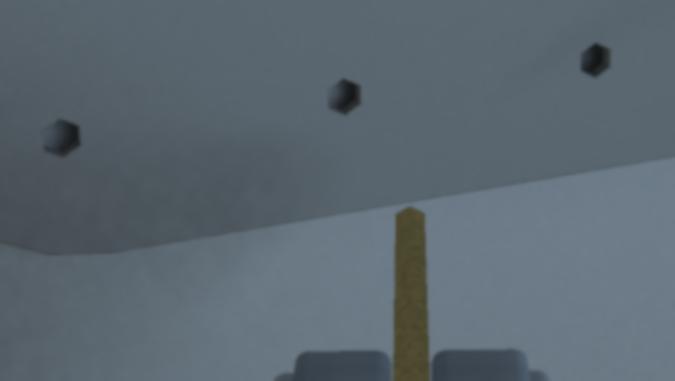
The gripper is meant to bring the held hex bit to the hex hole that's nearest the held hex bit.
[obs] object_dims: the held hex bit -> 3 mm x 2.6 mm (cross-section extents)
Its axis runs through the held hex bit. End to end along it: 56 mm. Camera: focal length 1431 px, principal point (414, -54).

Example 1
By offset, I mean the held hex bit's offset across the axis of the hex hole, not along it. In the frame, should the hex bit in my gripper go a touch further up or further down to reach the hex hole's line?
up

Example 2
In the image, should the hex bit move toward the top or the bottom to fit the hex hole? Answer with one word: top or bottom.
top

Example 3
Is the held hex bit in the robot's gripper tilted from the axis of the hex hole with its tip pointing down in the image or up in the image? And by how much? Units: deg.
up, 1 deg

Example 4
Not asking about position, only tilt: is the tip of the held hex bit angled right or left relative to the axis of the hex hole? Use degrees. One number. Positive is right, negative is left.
18

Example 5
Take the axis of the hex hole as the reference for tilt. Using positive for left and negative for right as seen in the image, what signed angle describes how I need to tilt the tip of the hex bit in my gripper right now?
18°
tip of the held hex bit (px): (410, 220)
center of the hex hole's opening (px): (344, 97)
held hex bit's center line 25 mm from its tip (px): (411, 372)
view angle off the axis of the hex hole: 25 deg
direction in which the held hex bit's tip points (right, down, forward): [-0.01, -0.26, 0.97]
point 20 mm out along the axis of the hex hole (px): (408, 171)
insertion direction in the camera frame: [-0.32, -0.23, 0.92]
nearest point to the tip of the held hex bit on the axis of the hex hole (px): (398, 160)
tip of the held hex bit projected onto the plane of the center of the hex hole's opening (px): (355, 151)
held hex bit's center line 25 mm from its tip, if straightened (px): (518, 357)
